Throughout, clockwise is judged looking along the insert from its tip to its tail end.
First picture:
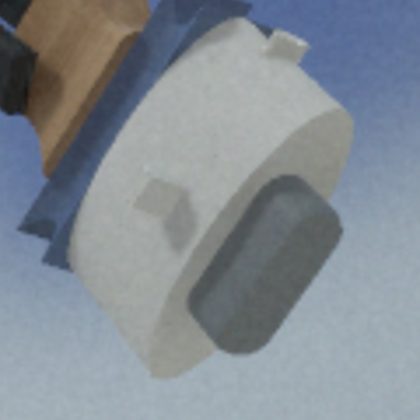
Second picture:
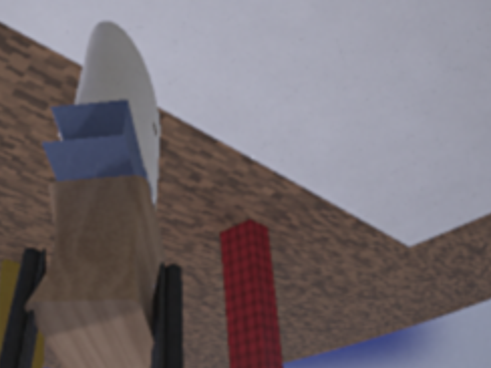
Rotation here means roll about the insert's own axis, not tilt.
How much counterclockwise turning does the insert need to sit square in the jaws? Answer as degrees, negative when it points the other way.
+16
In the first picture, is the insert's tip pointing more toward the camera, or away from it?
toward
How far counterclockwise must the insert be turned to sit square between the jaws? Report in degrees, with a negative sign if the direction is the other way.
+16
